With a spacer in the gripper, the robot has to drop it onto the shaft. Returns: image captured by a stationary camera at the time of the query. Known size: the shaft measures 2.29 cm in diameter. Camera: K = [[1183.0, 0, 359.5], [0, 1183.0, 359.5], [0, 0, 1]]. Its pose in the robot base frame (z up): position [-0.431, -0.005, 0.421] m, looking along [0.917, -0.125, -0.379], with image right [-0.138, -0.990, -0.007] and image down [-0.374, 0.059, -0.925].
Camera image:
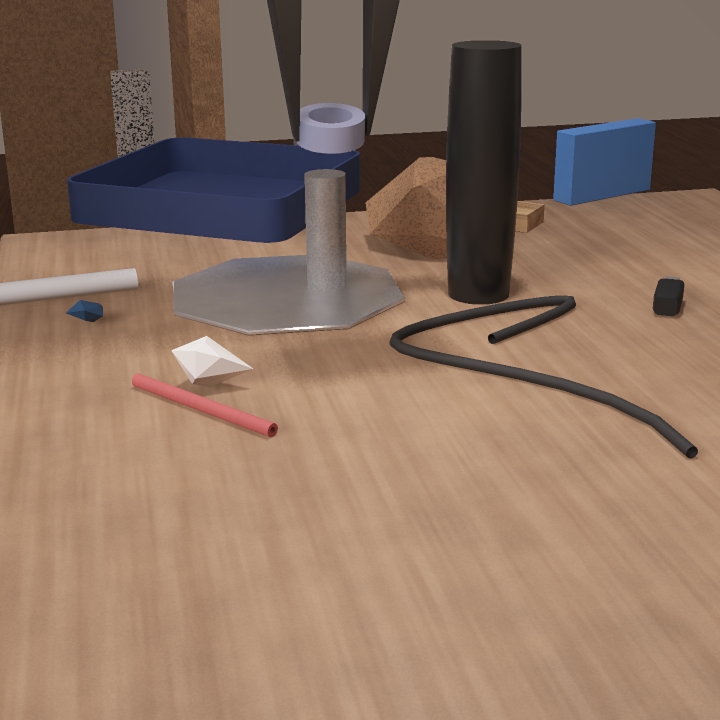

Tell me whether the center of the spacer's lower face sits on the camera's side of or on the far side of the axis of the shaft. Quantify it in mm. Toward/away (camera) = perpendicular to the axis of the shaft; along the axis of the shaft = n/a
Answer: Can't tell exactly from this view: probably between 18 mm to the camera's side and 8 mm to the camera's side. A closer look or another angle would help.
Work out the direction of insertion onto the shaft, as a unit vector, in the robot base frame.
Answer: [0.00, 0.00, -1.00]
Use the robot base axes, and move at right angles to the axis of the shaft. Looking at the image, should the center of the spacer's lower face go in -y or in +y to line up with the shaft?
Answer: +y
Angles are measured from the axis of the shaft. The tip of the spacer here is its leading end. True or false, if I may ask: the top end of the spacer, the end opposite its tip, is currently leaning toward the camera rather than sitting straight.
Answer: True
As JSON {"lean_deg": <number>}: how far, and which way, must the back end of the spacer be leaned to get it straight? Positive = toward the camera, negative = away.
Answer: {"lean_deg": -10}
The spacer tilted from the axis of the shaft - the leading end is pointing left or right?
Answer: Left
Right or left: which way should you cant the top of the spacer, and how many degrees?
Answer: Left, 2 degrees
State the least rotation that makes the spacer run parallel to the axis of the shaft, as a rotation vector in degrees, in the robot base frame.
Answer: [0, 10, 0]
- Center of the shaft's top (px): (324, 173)
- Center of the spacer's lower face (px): (330, 140)
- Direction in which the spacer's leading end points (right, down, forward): [-0.02, 0.84, 0.53]
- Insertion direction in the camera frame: [0.01, 0.93, 0.38]
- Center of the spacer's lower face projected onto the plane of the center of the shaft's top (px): (330, 178)
